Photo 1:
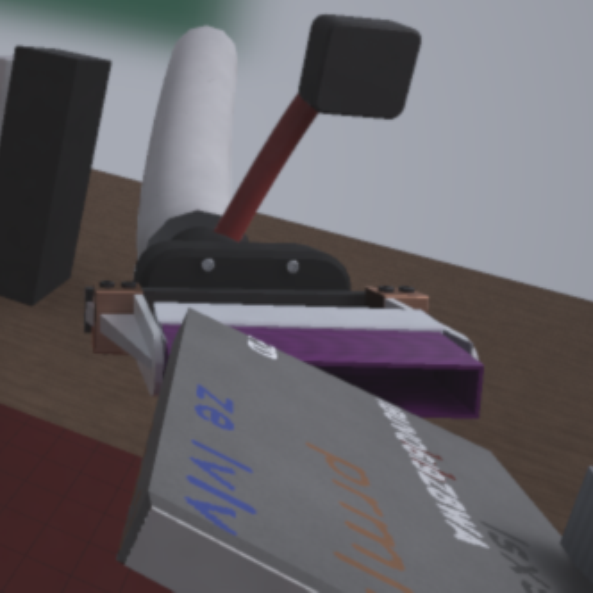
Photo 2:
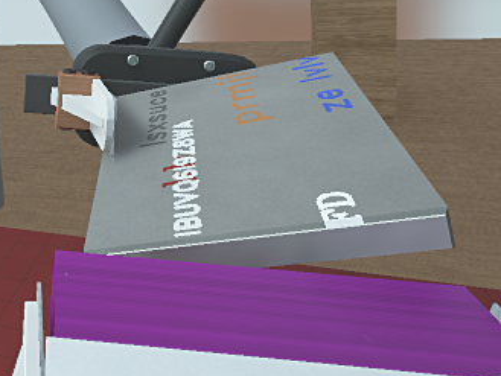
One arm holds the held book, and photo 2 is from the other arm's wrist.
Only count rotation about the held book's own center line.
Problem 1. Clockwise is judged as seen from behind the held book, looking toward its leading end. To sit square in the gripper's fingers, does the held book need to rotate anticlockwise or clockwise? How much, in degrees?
anticlockwise, 22°
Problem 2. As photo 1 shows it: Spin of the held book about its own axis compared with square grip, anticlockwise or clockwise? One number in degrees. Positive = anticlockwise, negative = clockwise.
-22
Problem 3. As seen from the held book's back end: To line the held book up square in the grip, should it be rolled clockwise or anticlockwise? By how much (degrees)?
anticlockwise, 22°
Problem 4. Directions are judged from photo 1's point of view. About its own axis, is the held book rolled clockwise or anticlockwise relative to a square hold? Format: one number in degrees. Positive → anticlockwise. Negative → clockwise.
-22
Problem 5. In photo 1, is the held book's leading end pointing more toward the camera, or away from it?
away
